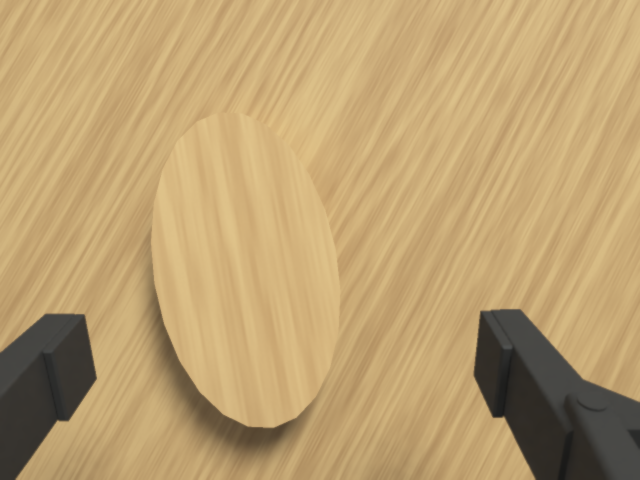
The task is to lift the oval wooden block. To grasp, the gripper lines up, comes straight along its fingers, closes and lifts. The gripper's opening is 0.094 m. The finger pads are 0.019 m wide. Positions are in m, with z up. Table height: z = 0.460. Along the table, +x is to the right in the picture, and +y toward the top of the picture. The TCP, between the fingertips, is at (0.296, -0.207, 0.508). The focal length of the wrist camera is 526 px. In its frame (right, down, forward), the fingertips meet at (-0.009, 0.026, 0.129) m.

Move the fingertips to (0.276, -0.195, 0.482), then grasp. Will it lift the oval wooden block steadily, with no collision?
No.

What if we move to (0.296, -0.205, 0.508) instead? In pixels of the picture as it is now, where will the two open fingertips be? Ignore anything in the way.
(92, 337) and (475, 334)

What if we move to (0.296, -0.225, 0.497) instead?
(107, 411) and (466, 408)

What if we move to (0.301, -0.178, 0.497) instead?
(133, 230) and (481, 226)
